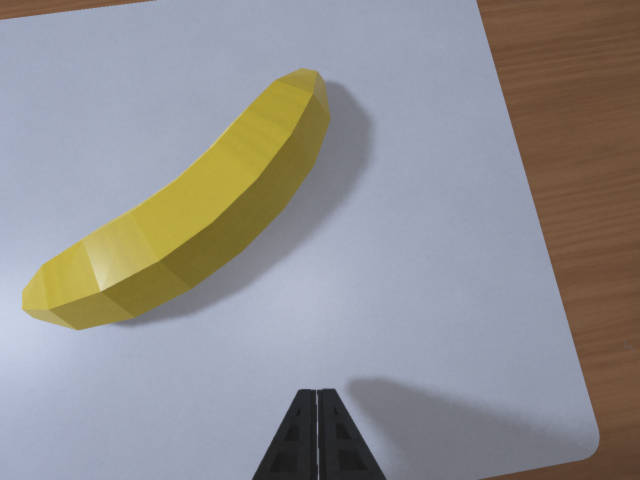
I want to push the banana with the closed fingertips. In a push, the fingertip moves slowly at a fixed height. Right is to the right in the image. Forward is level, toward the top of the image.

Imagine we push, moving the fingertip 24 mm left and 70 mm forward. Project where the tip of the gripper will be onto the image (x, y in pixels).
(247, 175)

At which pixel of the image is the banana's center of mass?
(200, 205)

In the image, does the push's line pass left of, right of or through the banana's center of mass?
Right of it

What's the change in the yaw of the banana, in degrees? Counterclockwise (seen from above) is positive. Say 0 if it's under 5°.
21

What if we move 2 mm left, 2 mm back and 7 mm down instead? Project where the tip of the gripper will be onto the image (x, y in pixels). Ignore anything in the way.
(309, 396)

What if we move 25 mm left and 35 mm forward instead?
(239, 278)

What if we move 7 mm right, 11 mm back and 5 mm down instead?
(338, 429)

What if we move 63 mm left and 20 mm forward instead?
(115, 328)

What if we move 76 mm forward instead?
(317, 159)

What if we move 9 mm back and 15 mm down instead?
(316, 414)
